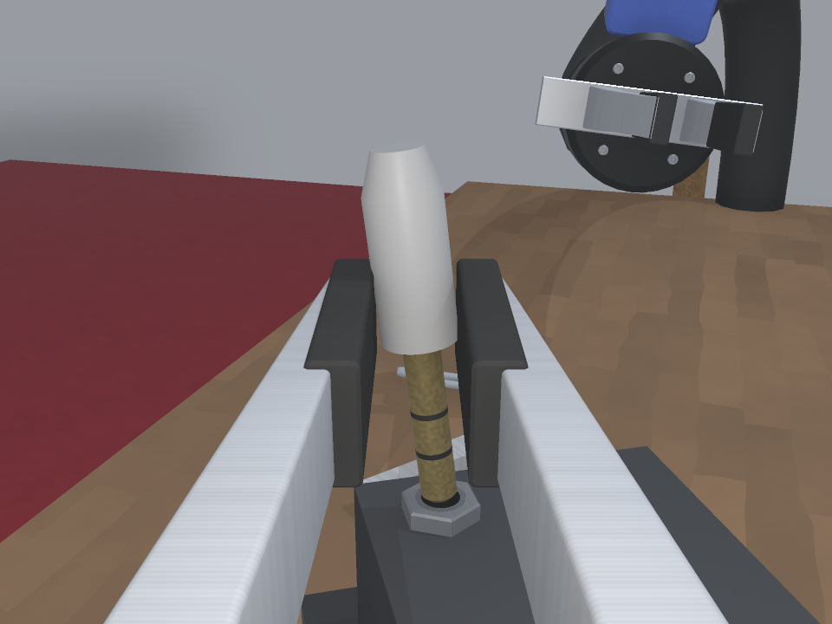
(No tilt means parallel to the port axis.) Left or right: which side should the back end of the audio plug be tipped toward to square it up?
Right

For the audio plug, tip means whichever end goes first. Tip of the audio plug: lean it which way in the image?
Left
